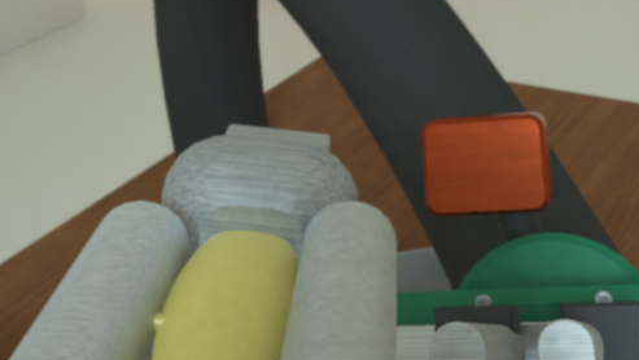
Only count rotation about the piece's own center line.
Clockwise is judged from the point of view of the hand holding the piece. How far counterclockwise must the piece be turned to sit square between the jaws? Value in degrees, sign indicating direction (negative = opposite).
+6.5

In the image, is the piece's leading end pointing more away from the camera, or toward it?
Away

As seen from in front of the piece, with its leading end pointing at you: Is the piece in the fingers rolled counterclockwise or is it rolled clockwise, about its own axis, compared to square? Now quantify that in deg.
6.5 deg counterclockwise

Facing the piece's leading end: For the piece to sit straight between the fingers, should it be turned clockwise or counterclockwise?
Clockwise

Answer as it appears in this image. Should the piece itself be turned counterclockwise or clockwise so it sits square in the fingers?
Counterclockwise
